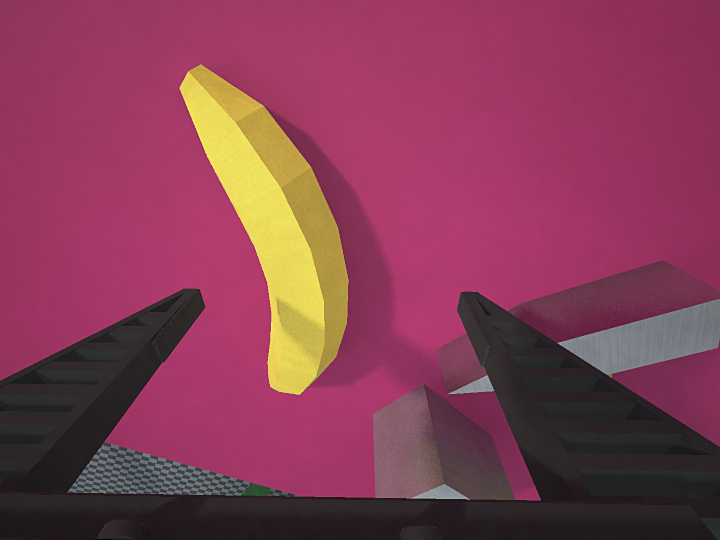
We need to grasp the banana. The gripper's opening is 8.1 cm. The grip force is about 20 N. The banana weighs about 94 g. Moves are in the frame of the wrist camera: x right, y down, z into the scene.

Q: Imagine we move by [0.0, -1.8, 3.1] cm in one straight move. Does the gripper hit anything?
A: No.

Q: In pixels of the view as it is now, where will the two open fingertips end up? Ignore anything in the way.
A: [242, 248] and [435, 250]

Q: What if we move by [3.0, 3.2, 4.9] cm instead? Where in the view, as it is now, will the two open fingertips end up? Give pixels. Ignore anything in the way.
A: [318, 355] and [486, 358]

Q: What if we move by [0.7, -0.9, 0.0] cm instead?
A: [226, 269] and [481, 272]

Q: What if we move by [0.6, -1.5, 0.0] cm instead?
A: [220, 249] and [476, 252]
